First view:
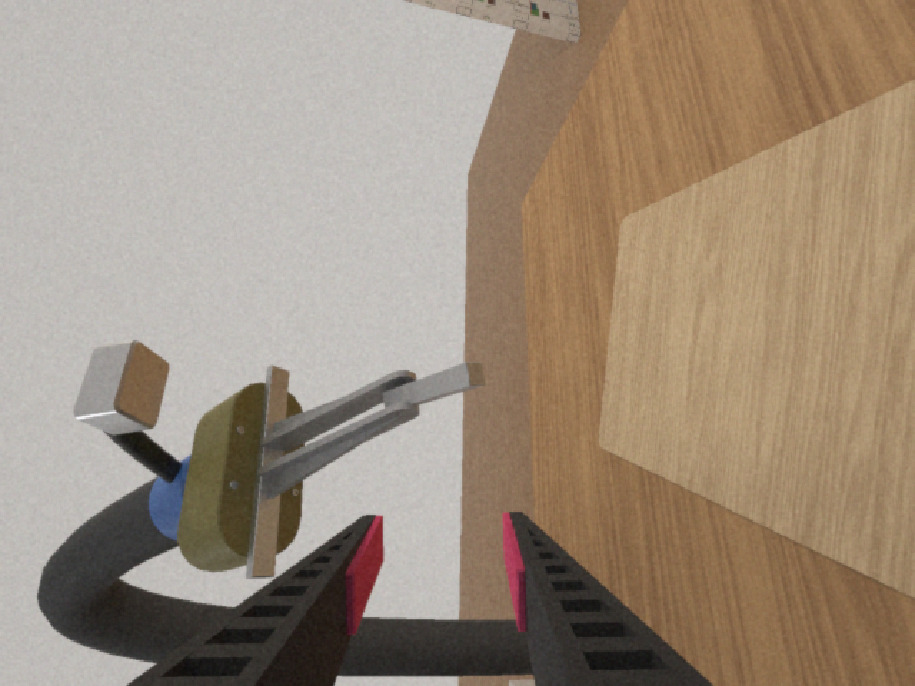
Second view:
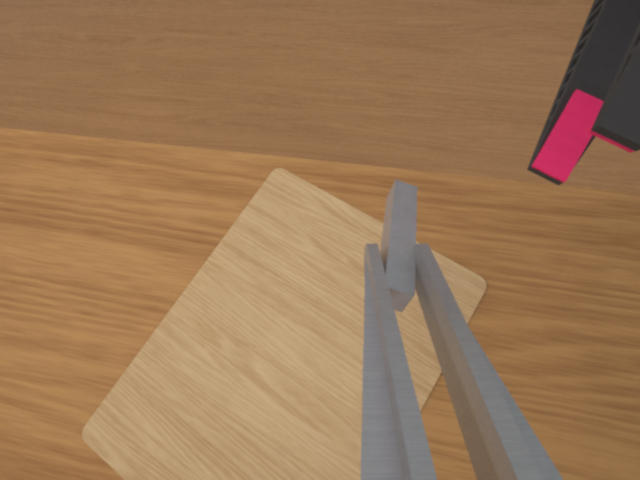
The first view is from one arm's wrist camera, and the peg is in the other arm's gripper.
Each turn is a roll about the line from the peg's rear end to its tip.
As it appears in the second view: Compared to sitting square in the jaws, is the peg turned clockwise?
Yes
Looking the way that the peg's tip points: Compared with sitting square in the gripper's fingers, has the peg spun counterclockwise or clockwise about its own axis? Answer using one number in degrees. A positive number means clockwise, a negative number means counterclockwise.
15
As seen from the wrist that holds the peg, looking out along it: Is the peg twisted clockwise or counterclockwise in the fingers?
Clockwise
